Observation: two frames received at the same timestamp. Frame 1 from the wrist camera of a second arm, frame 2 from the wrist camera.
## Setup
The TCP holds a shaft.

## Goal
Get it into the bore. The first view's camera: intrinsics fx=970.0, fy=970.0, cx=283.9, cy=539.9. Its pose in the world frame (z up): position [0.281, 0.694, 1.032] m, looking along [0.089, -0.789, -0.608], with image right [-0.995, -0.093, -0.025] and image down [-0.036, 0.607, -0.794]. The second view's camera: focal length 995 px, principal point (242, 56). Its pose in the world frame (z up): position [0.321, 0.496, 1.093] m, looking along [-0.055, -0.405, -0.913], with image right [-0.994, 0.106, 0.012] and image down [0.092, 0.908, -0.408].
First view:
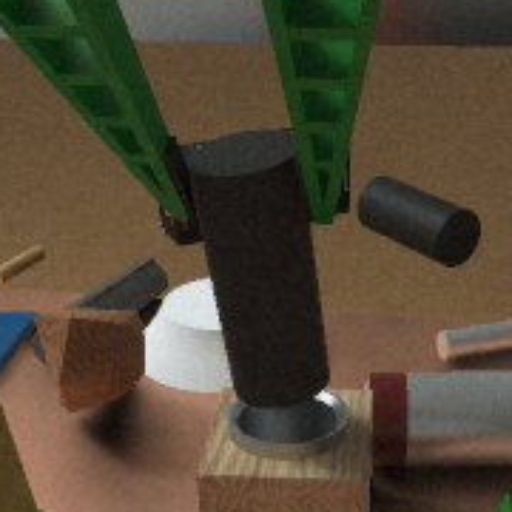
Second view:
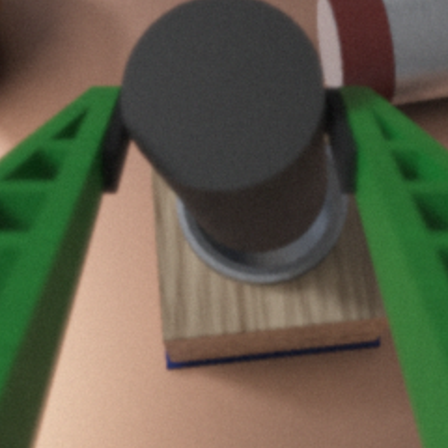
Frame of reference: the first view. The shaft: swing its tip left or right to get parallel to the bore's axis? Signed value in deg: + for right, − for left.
-6.8
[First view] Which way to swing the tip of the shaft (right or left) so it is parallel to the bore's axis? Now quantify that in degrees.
6.8° left
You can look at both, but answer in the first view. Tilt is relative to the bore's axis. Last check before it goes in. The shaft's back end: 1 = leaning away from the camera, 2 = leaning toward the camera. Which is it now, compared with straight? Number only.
2
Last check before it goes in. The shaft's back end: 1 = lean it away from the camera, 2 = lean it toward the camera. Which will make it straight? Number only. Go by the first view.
1
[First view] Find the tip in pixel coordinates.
(281, 380)
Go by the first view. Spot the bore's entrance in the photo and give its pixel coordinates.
(287, 413)
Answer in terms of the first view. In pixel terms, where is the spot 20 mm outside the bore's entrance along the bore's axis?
(285, 353)
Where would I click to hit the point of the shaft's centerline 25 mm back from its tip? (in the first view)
(268, 305)
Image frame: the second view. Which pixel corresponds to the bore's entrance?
(262, 195)
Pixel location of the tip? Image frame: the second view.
(256, 181)
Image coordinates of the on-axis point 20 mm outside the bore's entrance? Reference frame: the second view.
(265, 167)
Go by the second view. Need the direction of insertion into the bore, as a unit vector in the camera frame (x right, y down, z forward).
[-0.01, 0.41, 0.91]
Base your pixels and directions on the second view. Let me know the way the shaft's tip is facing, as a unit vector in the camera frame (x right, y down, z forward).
[0.09, 0.31, 0.95]
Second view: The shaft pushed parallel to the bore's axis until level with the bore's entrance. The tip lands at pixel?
(255, 196)
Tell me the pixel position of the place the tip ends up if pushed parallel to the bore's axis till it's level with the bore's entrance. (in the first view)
(282, 413)
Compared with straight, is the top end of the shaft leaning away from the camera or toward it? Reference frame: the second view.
Toward
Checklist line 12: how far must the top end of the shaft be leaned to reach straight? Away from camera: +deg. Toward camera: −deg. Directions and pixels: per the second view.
6.3°
